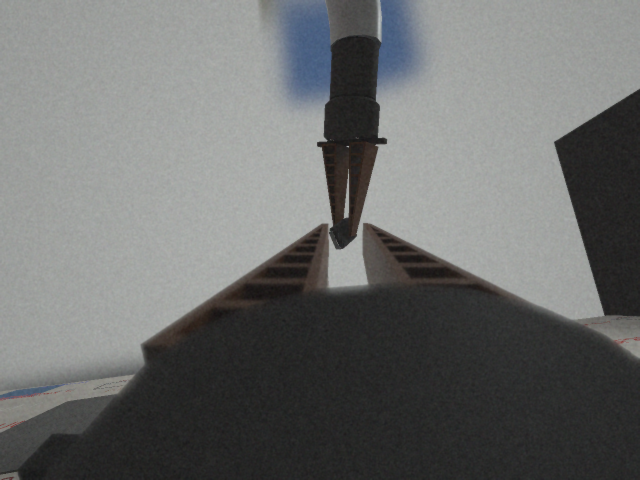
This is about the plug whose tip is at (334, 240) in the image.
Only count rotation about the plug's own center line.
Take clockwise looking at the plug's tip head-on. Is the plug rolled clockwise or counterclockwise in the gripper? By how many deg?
counterclockwise, 20.5 deg
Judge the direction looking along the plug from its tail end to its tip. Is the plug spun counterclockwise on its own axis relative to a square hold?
no
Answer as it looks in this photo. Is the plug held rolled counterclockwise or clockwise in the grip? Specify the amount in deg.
counterclockwise, 20.5 deg
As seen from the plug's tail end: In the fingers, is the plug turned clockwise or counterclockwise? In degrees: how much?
clockwise, 20.5 deg
